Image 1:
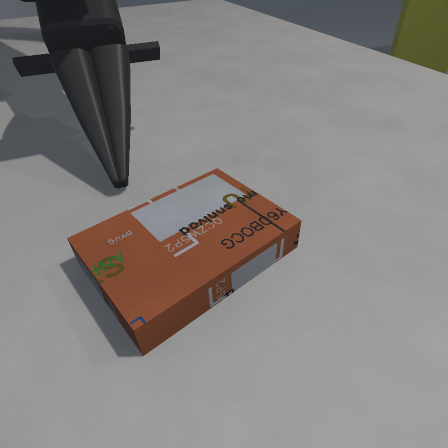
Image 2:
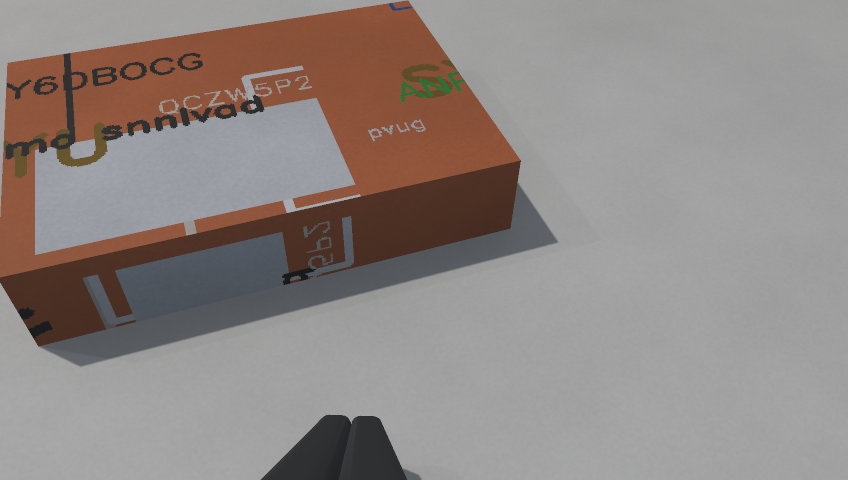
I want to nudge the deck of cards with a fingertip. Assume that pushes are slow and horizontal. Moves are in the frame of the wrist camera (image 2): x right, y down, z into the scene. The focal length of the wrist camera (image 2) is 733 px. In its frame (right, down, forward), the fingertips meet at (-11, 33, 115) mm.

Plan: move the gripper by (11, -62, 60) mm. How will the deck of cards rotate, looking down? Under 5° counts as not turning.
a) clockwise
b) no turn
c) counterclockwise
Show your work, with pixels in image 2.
The push goes from (351, 448) to (423, 117).
In image 2, it goes mostly up.
The center of mass is at (254, 144). Projected to the push's height, it's at (256, 153).
The push's line passes right of the center of mass.
Pushing up, right of the center of mass, turns it counterclockwise.
Answer: c
